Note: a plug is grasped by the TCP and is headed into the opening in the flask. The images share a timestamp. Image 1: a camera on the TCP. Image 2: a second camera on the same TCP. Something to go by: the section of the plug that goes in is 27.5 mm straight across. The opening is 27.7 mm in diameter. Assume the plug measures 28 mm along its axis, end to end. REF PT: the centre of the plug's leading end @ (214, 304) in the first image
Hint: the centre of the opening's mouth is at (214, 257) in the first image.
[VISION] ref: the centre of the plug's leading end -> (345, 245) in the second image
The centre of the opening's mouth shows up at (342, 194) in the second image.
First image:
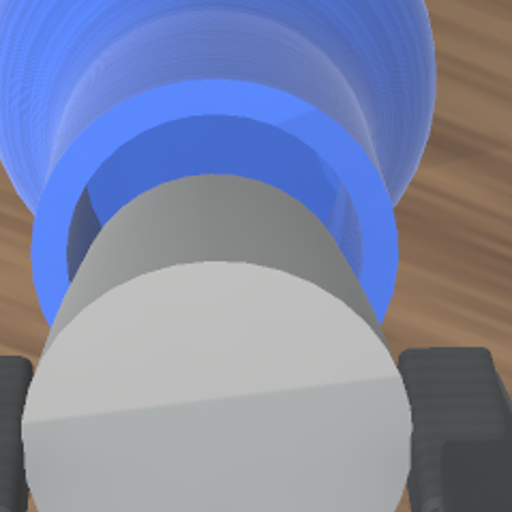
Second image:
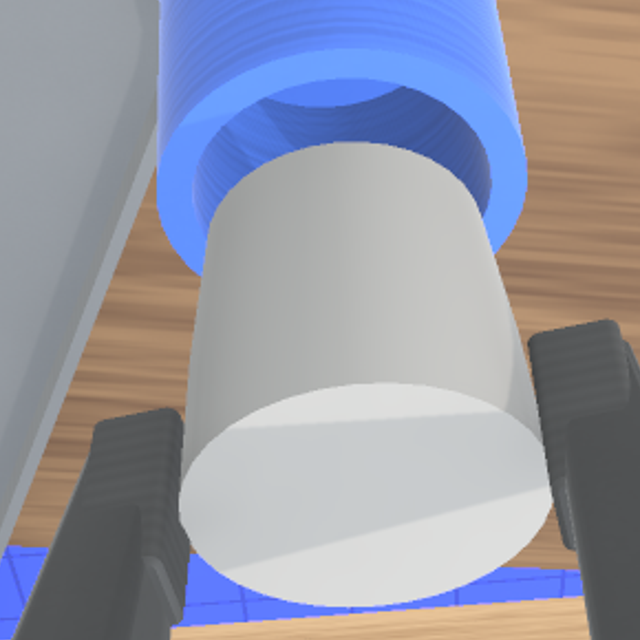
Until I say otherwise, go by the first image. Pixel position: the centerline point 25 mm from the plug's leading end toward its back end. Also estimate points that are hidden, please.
(216, 426)

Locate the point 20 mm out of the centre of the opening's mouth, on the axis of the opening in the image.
(216, 341)

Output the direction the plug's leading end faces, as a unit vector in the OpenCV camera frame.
[-0.01, -0.35, 0.93]

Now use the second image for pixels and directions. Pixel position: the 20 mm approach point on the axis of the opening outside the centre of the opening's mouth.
(356, 358)

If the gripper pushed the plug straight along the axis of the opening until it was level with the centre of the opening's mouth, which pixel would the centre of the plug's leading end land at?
(340, 182)

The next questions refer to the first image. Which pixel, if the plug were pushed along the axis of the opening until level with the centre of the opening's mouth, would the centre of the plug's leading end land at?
(213, 272)

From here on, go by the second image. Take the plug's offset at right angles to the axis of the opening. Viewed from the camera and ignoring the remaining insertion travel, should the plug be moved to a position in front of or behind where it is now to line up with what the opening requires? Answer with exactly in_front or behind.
behind

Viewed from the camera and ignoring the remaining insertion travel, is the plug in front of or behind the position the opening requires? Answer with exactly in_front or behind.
in_front
